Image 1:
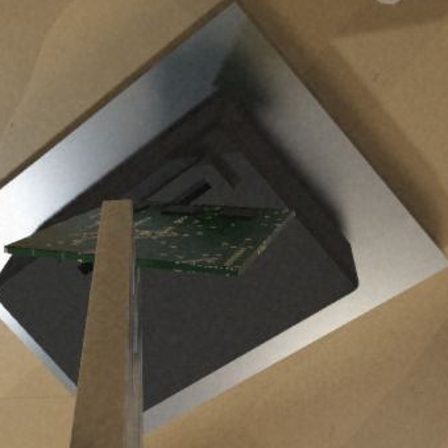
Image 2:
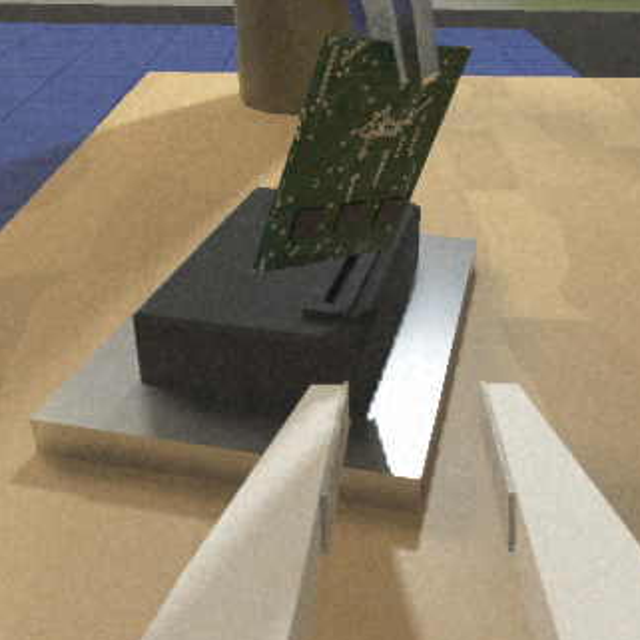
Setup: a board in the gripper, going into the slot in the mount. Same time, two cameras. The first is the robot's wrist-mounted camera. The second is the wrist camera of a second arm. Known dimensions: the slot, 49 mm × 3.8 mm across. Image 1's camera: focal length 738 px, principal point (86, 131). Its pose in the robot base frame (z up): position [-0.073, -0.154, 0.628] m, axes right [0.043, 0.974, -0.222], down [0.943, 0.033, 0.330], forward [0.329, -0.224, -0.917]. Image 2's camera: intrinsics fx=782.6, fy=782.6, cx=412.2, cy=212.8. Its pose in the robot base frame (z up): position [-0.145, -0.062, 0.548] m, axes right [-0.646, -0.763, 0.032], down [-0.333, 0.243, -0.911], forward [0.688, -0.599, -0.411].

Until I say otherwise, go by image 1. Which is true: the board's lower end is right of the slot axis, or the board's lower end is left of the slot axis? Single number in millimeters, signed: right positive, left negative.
14.6
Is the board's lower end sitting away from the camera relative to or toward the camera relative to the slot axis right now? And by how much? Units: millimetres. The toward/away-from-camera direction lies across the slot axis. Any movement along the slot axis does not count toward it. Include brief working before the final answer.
Image 1: leading end at (202, 207), slot at (141, 229)
Image 2: leading end at (326, 259), slot at (350, 262)
Let g be the gap along the axis, d the offset away from image 1's camera, and s the offset to the right in image 1
s ≈ 14.6 mm
In image 1 it looks -10.7 mm out along the axis: 0.47 g + 0.88 d - 0.06 s = -10.7
In image 2 it looks 0.9 mm out along the axis: 0.88 g + 0.43 d - 0.18 s = 0.9
Solving: g = 12.8 mm, d = -18.0 mm
So: 18.0 mm toward
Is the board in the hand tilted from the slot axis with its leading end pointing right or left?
right
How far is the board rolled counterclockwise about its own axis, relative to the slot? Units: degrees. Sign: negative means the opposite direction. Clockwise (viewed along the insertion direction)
-37
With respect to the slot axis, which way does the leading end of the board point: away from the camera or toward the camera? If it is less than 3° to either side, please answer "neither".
away
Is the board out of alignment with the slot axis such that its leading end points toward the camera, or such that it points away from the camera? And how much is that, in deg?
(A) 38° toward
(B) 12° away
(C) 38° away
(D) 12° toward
B
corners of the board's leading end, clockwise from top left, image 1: (121, 199), (292, 209), (292, 215), (121, 205)
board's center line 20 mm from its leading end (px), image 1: (180, 220)
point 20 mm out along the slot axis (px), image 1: (130, 263)
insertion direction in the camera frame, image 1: [0.22, -0.33, 0.92]
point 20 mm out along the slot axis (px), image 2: (350, 201)
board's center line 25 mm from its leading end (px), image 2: (354, 180)
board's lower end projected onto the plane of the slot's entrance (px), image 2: (326, 300)
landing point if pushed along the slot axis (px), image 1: (206, 187)
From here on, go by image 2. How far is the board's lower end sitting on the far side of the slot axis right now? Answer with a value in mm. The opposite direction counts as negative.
-22.1
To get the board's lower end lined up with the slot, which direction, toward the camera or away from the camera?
away
